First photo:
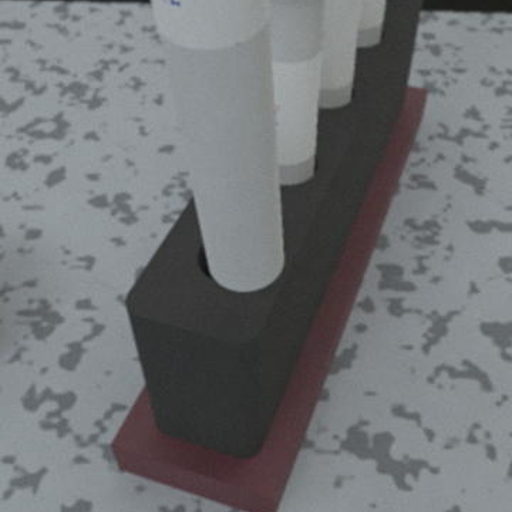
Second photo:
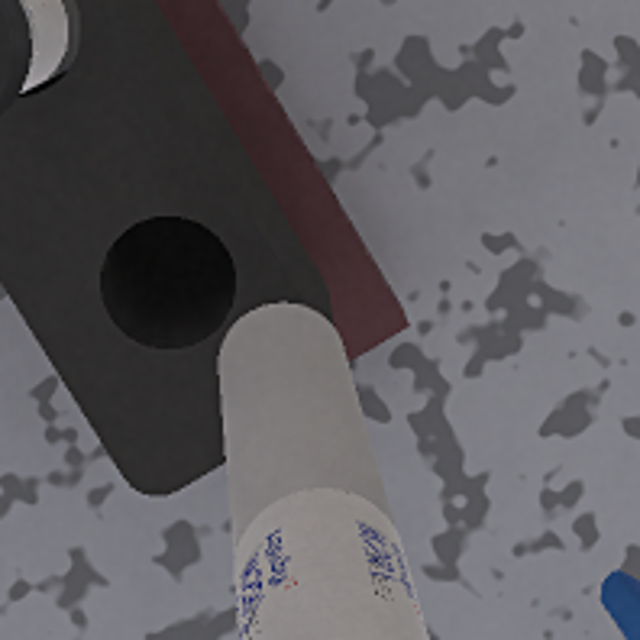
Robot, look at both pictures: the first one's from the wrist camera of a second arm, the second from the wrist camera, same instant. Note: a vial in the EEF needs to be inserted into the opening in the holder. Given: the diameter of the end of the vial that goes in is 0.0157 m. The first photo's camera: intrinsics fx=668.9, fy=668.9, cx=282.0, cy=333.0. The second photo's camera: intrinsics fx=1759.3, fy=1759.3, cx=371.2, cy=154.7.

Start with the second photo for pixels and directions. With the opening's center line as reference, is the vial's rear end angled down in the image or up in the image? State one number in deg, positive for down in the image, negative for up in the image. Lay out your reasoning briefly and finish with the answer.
Tip at (281, 360)
50 mm back along its center line: (314, 537)
If it were straight, that would be at (282, 477)
The difference has a component of 61.9 px down in the image
At about 10.15 px/mm, that's 61.9 / 10.15 = 6.1 mm
Its rear end leans asin(6.1 / 50) = 7° that way, so its tip points up in the image
So: +7
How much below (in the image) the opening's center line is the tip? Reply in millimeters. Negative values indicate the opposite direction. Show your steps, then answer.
Tip at (281, 360), opening at (168, 283)
Gap along the axis ≈ 13.9 mm
Pushed straight in, it lands at (281, 337)
Its miss has a component of 55.3 px down in the image
Scale that way ≈ 7.51 px/mm
Offset = 55.3 / 7.51 = 7.4 mm
So: +7.4
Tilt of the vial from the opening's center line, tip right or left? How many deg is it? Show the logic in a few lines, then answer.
Tip at (281, 360)
50 mm back along its center line: (314, 537)
If it were straight, that would be at (282, 477)
The difference has a component of 31.3 px right
At about 10.45 px/mm, that's 31.3 / 10.45 = 3.0 mm
Its rear end leans asin(3.0 / 50) = 3° that way, so its tip points left
So: Left, 3 degrees
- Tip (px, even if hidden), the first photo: (246, 263)
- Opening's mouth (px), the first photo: (234, 257)
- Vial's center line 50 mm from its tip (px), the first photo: (218, 54)
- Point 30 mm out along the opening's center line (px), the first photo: (228, 153)
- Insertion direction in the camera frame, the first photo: [-0.02, 0.63, 0.78]
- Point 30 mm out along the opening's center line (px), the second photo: (152, 330)
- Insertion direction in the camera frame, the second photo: [-0.05, -0.11, 0.99]
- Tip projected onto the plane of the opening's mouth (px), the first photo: (248, 307)
